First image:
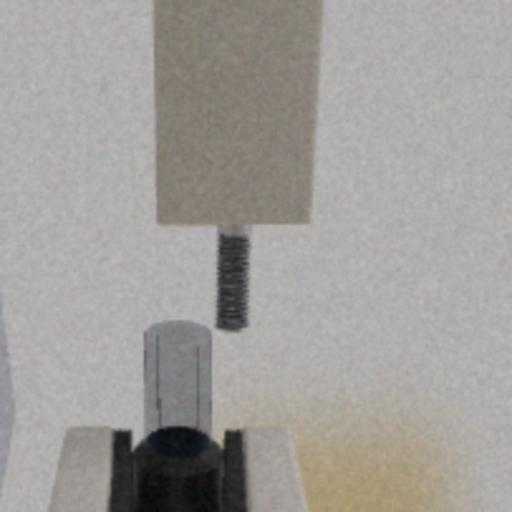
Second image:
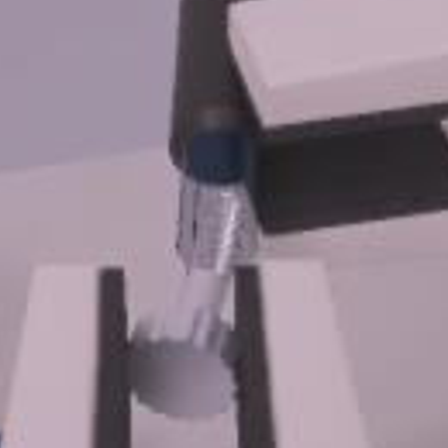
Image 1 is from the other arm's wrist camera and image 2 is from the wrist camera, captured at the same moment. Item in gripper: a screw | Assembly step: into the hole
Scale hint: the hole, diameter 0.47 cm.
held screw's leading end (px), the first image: (231, 328)
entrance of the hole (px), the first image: (178, 333)
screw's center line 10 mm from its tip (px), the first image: (234, 240)
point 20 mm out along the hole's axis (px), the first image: (178, 162)
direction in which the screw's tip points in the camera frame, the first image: [-0.01, 0.98, 0.20]
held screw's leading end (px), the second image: (228, 207)
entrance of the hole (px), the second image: (216, 247)
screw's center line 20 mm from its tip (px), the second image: (185, 359)
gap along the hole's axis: 1.2 mm
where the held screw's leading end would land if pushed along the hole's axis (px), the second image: (228, 199)
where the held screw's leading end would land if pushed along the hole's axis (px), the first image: (231, 338)
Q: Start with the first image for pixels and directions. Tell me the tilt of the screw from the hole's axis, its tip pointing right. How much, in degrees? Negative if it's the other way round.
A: -1
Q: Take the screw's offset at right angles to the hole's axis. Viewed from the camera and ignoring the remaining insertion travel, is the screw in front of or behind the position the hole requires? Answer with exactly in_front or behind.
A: in_front
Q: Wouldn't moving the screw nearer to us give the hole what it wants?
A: No
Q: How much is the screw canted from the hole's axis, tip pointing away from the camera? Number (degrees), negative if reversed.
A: -9
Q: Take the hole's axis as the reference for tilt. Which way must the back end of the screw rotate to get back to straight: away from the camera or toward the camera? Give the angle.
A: Toward the camera, 9°
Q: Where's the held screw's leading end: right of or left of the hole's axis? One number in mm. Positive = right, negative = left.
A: 6.1
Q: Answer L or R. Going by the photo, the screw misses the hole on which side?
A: R
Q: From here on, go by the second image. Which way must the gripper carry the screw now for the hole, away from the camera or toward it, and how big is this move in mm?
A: Away from the camera, 6.1 mm.
